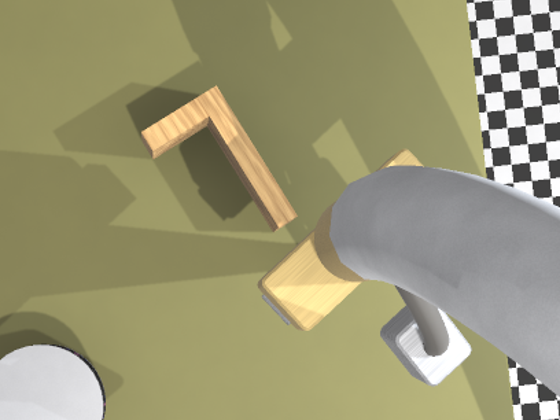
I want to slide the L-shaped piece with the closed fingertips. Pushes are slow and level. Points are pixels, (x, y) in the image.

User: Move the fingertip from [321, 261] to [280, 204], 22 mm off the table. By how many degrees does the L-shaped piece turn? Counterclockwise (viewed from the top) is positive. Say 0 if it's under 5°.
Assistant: 0
